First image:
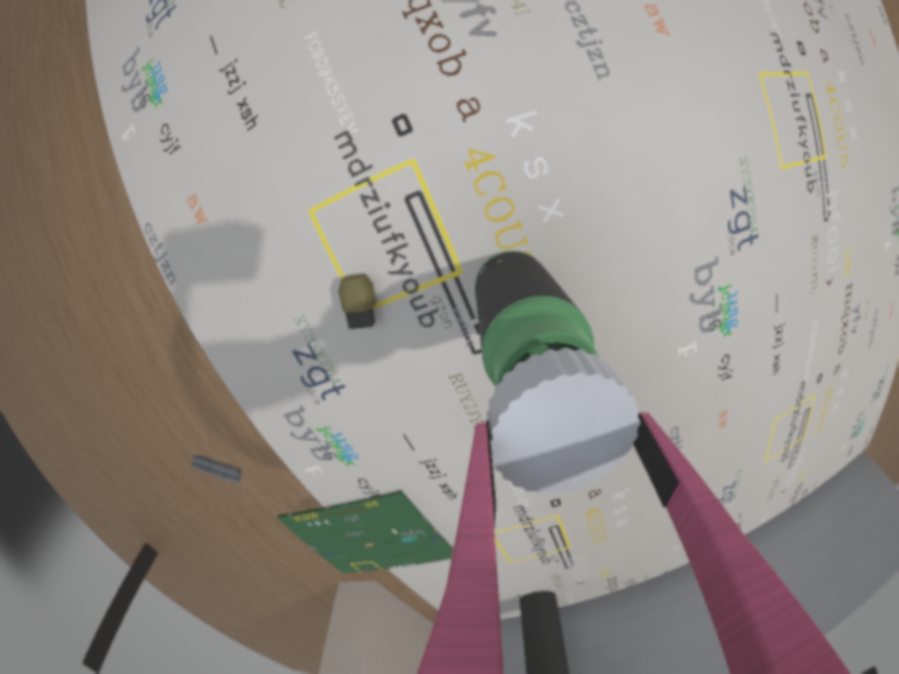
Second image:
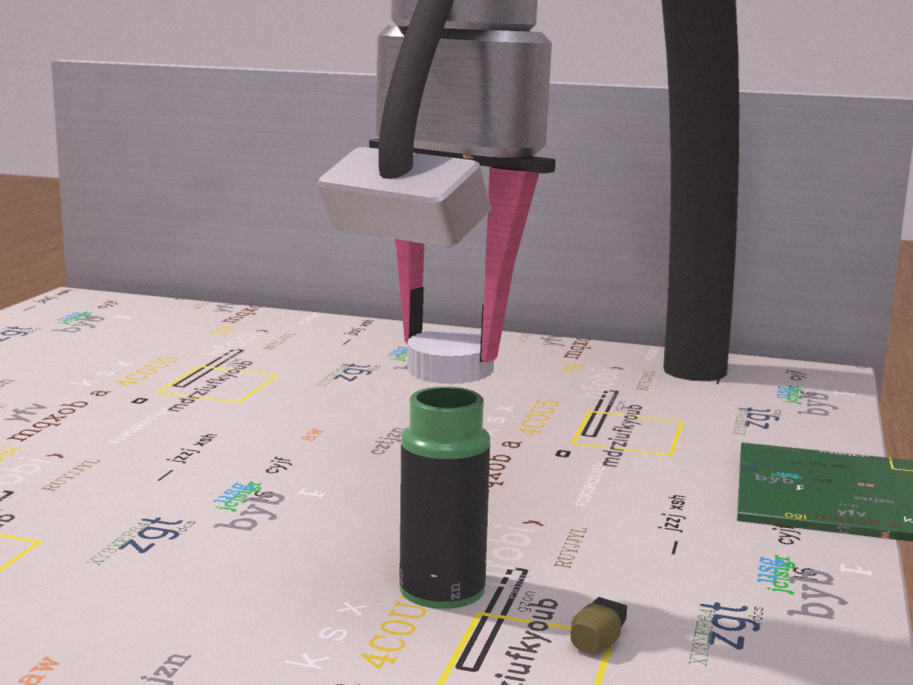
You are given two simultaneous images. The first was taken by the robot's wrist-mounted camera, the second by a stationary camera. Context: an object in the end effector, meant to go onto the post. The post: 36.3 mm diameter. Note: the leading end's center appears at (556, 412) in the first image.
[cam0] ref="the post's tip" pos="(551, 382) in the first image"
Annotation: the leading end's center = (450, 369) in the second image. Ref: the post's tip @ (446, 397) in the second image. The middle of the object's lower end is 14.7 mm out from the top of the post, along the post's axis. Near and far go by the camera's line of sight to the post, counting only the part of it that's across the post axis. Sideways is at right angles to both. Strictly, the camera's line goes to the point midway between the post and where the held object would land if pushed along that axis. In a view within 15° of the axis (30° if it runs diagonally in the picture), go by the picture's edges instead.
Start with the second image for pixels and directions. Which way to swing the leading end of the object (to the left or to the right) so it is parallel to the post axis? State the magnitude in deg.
1° left
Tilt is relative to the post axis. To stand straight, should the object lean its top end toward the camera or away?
away
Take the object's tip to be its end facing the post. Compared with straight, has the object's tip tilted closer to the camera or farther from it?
Farther from the camera.
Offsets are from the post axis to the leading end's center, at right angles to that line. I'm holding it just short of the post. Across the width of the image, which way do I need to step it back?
To the left.
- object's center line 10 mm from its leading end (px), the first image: (564, 432)
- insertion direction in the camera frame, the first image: [0.01, -0.42, 0.91]
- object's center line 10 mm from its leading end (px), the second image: (450, 349)
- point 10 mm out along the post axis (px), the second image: (447, 378)
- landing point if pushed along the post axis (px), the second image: (450, 397)
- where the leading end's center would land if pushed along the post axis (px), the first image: (547, 385)
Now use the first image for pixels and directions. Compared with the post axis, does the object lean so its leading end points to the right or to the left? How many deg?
1° left
